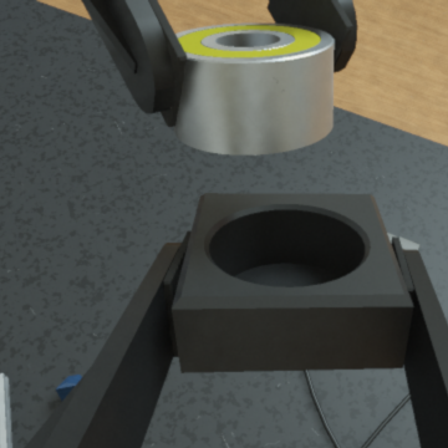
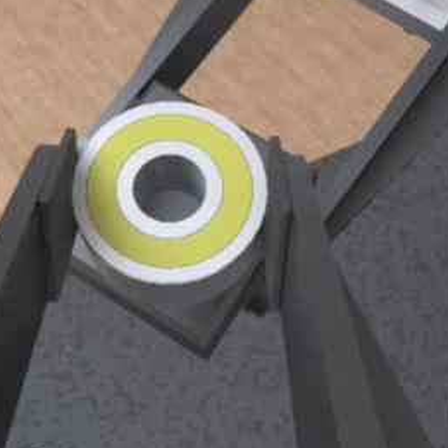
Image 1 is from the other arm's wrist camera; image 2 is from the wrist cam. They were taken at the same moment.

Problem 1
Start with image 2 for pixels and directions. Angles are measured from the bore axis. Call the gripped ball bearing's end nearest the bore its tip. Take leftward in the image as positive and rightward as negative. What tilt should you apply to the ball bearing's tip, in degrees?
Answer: -3°

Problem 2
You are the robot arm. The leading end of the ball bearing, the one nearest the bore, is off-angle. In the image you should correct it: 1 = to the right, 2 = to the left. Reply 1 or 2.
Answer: 1

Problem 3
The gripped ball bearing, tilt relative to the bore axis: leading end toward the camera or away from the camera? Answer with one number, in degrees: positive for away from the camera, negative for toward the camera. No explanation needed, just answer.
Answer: 1

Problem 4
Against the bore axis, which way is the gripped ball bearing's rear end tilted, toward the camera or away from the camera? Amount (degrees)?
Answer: Toward, 1 degree

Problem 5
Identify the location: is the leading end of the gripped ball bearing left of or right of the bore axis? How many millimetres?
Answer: Left, 4 mm

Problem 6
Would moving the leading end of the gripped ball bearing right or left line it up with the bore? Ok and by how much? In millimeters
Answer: Right, 4 mm

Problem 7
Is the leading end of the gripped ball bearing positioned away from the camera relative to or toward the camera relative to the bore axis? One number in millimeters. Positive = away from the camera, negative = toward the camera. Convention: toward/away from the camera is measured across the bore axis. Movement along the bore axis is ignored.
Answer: -15

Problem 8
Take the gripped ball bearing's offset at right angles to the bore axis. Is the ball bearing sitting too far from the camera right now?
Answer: No

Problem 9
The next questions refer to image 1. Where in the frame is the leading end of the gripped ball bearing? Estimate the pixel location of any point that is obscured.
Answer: (254, 124)

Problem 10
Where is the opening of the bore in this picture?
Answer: (287, 240)

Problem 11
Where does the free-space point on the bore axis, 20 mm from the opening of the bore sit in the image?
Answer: (288, 161)

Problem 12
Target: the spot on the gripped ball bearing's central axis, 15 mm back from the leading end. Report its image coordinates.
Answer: (249, 56)

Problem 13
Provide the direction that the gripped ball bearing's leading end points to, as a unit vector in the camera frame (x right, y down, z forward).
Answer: [0.01, 0.80, 0.60]

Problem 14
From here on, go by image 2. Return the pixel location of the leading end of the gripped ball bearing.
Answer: (172, 221)

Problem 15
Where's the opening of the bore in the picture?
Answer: (184, 197)

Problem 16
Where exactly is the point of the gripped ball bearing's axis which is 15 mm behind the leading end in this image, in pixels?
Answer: (170, 194)

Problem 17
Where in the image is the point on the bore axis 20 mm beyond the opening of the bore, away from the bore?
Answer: (178, 163)

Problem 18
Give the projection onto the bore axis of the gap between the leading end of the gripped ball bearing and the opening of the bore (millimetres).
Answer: 24 mm

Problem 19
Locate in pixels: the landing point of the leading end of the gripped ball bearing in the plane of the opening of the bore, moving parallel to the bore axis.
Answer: (180, 255)

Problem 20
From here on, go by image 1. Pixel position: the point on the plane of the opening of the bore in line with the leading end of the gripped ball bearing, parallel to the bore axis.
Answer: (257, 215)
